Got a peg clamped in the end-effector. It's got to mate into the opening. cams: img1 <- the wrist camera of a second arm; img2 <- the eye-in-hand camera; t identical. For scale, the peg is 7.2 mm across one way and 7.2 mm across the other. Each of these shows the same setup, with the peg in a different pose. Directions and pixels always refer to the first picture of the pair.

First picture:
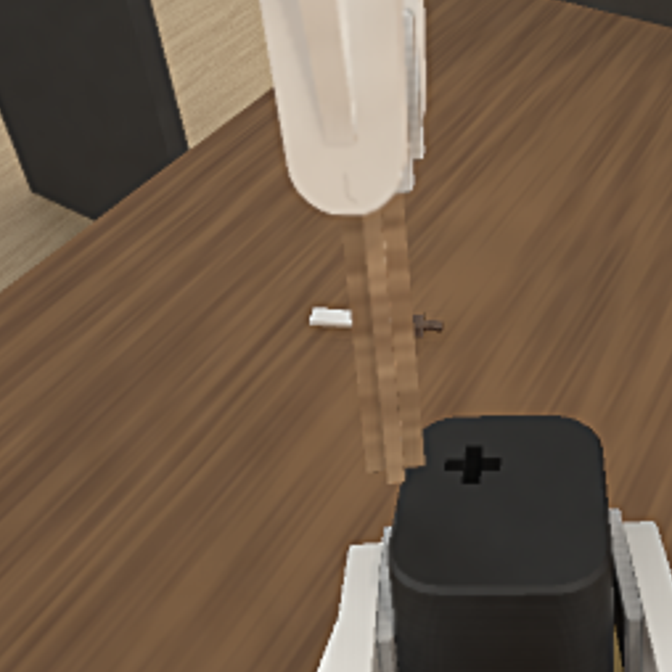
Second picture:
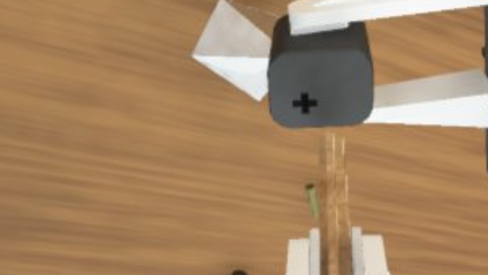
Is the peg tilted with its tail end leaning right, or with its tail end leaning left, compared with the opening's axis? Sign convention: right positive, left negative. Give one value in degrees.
0
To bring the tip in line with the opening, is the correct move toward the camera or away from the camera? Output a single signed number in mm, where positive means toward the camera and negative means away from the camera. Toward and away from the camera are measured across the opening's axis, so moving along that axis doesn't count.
-6.2
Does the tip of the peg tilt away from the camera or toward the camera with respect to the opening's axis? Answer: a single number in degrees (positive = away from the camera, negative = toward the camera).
0
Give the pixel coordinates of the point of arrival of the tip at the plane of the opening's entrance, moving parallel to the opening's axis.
[399, 505]

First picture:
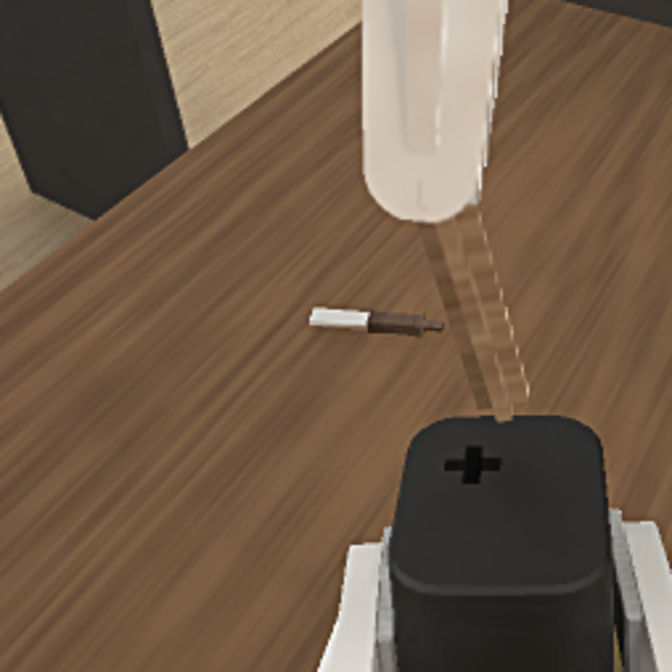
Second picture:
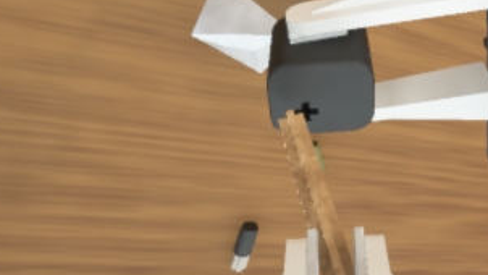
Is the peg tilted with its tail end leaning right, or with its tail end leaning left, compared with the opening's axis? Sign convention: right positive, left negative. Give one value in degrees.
-10
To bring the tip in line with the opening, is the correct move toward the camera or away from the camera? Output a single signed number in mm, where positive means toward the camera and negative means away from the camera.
+3.8
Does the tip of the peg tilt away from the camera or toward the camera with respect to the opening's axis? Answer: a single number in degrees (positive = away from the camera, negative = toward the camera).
+14
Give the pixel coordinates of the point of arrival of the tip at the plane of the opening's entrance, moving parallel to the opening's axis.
[506, 443]

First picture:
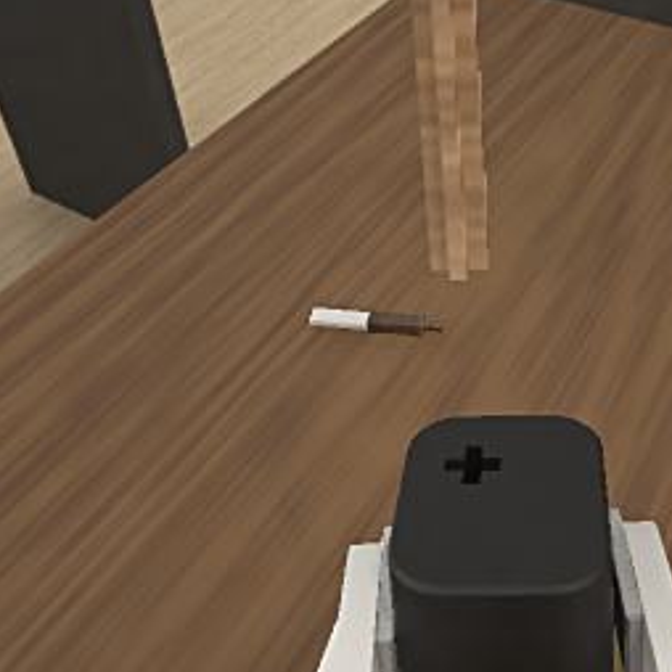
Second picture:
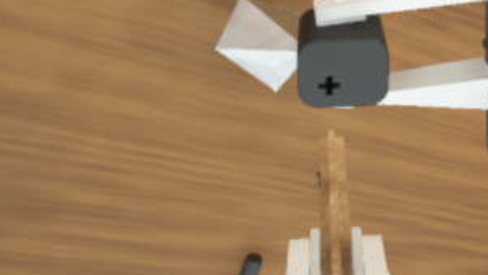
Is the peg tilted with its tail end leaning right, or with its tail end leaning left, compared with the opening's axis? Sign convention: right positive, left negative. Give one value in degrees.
0
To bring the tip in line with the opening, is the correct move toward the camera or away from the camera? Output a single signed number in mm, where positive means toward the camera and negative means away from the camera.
0.0
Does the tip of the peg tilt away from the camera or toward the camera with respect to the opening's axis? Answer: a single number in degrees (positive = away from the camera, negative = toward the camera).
0
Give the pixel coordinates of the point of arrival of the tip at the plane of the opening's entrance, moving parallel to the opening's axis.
[472, 464]

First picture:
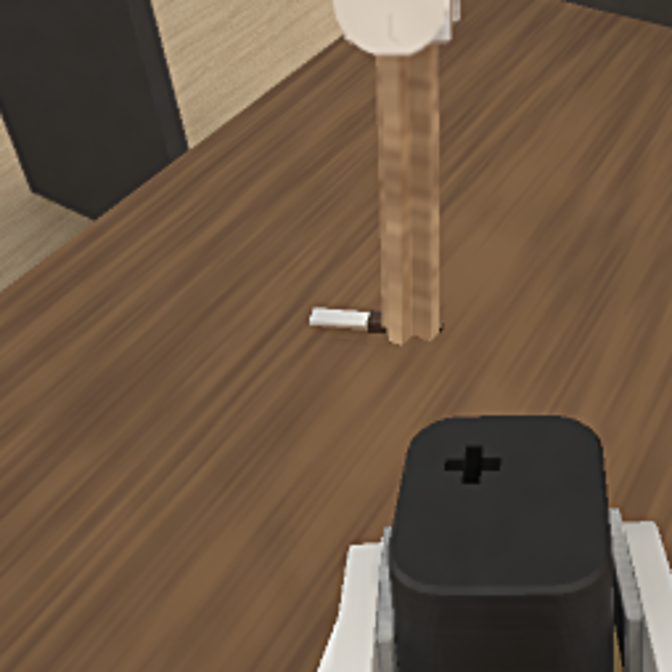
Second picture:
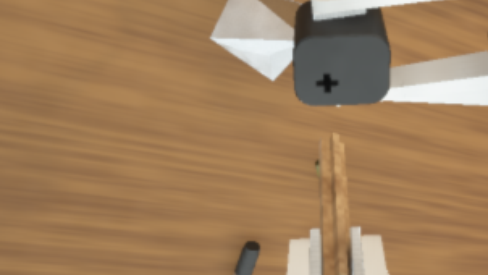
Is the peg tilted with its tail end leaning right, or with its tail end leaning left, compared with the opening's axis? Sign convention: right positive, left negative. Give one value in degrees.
+3
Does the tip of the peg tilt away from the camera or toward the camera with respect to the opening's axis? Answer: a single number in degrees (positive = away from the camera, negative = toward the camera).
+1
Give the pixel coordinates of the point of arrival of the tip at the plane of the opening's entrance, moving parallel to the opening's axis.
[421, 468]

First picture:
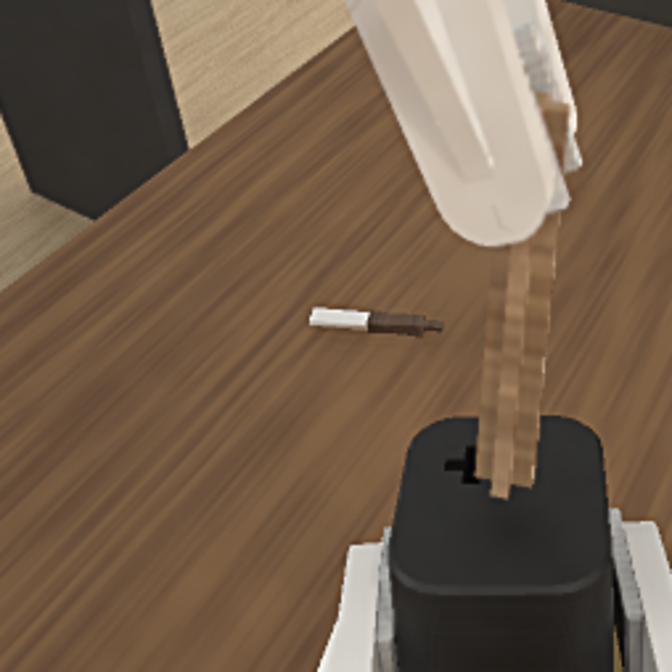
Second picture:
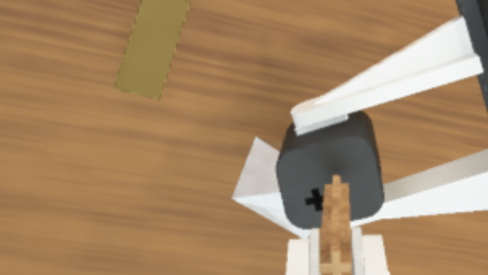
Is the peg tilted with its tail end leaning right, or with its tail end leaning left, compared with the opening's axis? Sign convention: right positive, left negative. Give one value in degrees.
+6
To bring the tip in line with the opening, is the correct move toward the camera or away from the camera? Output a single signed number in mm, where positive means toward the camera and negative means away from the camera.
-7.8
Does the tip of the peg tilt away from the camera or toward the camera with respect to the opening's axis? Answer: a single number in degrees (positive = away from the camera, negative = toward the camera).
+3
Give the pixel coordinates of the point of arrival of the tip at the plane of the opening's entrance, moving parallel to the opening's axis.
[505, 503]

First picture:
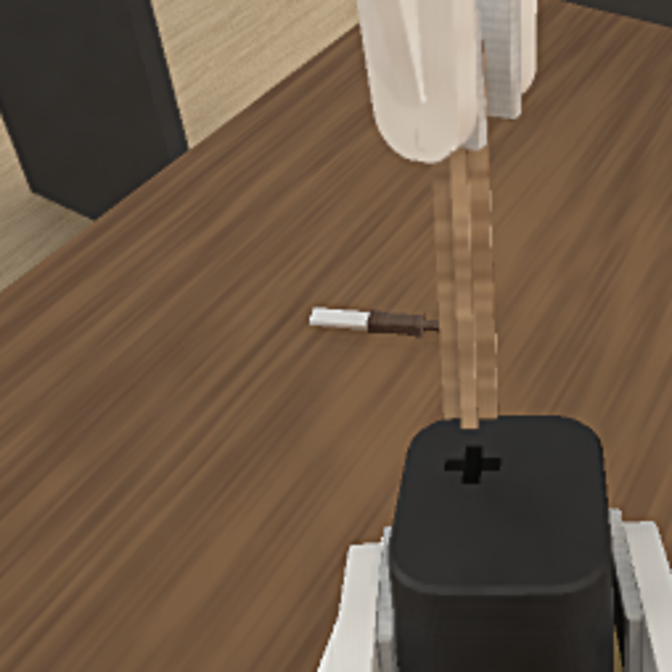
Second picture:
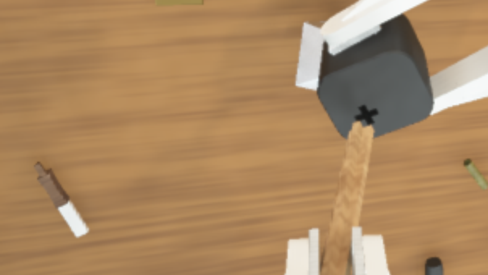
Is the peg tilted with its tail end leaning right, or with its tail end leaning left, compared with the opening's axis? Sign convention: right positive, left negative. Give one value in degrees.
+1
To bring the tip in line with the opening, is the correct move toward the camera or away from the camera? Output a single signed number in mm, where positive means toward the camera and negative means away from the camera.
+1.5
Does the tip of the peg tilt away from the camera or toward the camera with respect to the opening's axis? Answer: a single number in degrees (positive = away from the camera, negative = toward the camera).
-8
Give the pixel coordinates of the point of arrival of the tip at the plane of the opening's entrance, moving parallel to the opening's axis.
[473, 456]
